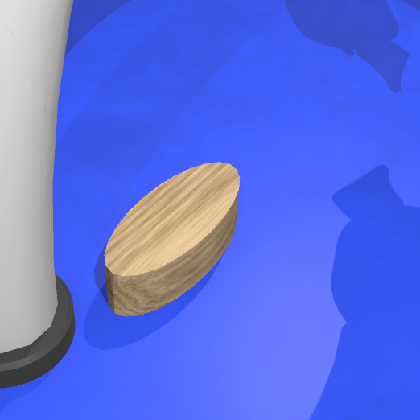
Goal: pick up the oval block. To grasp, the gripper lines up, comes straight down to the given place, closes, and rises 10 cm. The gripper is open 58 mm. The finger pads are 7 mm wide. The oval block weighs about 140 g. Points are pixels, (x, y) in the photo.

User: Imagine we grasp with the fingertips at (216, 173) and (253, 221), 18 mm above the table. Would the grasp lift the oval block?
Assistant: No
